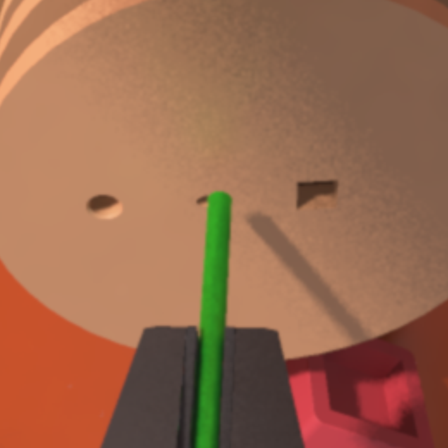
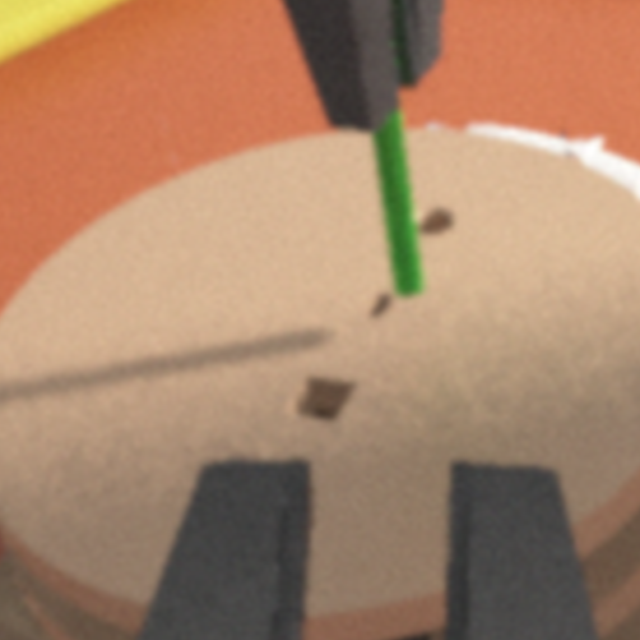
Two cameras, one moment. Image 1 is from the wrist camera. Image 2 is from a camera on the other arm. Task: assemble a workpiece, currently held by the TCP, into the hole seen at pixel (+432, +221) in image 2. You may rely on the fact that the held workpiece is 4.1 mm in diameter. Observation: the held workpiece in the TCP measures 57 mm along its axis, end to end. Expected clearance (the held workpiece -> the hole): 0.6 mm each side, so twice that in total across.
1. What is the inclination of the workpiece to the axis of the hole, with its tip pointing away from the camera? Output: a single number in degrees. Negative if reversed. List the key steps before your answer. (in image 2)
If it were straight, the workpiece would be seen about 52° from end-on
It's seen about 56° from end-on
Its tail end leans 56 - 52 = 4° farther from the camera, so its tip points closer to the camera
=> -4
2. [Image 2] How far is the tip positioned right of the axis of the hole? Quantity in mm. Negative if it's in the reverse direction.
-4.6
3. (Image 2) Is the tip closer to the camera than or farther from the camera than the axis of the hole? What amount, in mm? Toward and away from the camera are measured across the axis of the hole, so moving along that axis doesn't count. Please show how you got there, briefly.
Image 2: tip at (409, 289), hole at (432, 221)
Image 1: tip at (220, 199), hole at (104, 207)
Let g be the gap along the axis, d the offset away from image 2's camera, and s the offset to the right in image 2
s ≈ -4.6 mm
In image 2 it looks -8.1 mm out along the axis: 0.81 g + 0.59 d + 0.01 s = -8.1
In image 1 it looks 19.1 mm across the axis (right is positive): -0.78 d - 0.62 s = 19.1
Solving: g = 5.2 mm, d = -20.8 mm
=> 20.8 mm closer
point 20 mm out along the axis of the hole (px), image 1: (100, 298)
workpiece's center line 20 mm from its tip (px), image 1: (214, 294)
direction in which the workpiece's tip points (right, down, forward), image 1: [0.01, -0.81, 0.59]
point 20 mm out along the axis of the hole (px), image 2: (411, 101)
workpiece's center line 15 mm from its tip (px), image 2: (395, 189)
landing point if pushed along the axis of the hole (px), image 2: (415, 319)
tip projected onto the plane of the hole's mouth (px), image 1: (218, 177)
